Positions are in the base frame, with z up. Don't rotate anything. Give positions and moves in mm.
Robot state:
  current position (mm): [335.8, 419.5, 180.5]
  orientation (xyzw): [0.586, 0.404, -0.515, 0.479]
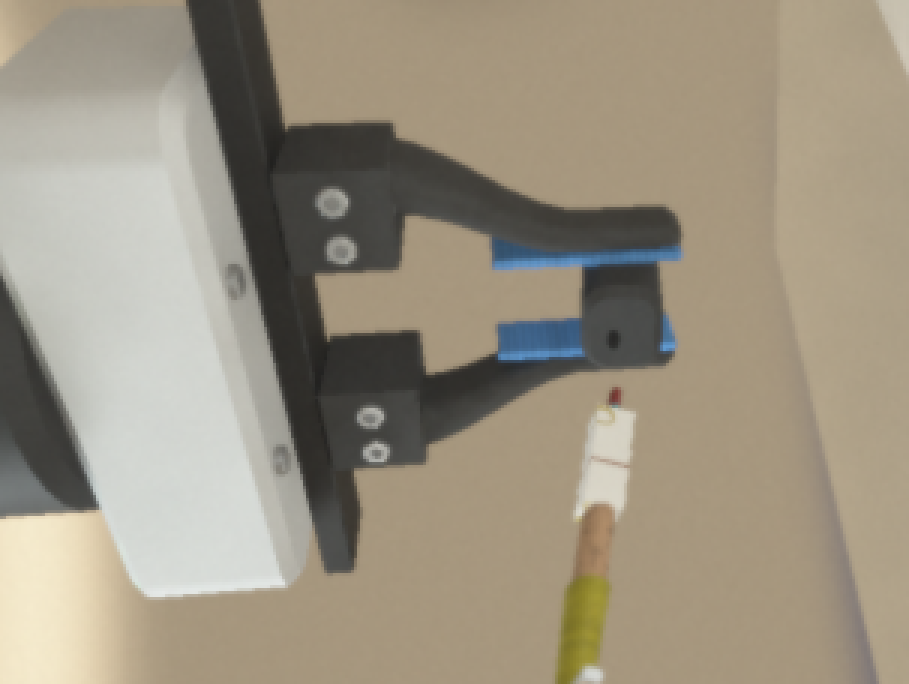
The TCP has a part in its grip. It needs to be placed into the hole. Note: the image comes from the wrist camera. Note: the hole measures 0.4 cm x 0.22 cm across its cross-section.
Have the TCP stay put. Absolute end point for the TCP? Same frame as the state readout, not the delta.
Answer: [335.8, 419.5, 180.5]
